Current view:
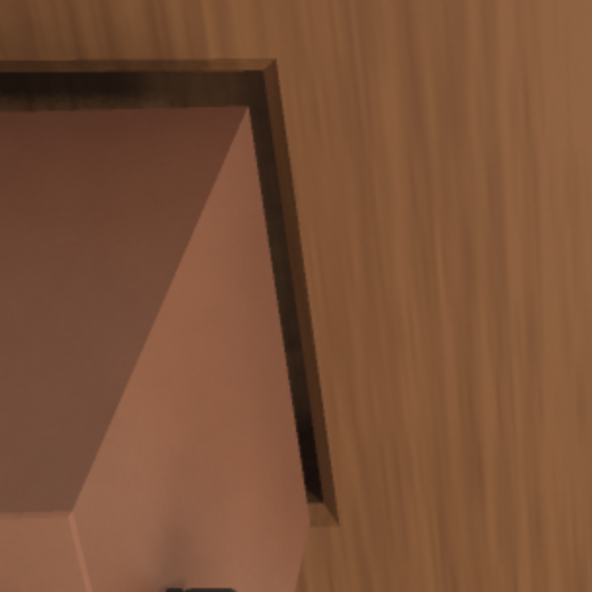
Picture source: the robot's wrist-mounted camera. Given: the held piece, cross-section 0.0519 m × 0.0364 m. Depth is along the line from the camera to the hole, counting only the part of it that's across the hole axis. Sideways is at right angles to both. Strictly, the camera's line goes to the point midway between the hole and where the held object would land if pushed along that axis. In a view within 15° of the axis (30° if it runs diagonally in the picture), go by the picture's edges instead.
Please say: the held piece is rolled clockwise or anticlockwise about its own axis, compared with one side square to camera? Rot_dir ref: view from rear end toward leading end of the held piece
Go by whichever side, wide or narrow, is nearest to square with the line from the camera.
anticlockwise
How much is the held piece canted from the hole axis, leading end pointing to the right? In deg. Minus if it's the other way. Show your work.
Leading end at [112, 334]
30 mm back along its center line: [34, 498]
If it were straight, that would be at [18, 498]
The difference has a component of 14.4 px to the right
At about 11.34 px/mm, that's 14.4 / 11.34 = 1.3 mm
Its rear end leans asin(1.3 / 30) = 2° that way, so its leading end points to the left
Answer: -2
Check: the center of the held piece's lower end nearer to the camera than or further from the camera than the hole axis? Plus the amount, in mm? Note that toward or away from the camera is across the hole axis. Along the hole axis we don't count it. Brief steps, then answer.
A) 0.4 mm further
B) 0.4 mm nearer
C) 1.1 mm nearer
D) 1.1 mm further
Leading end at [112, 334], hole at [115, 314]
Gap along the axis ≈ 2.2 mm
Pushed straight in, it lands at [118, 324]
Its miss has a component of 8.0 px further from the camera
Scale that way ≈ 7.6 px/mm
Offset = 8.0 / 7.6 = 1.1 mm
Answer: D
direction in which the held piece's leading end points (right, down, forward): [-0.04, -0.52, 0.85]
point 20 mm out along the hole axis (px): [57, 414]
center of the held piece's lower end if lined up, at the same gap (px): [110, 324]
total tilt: 3°
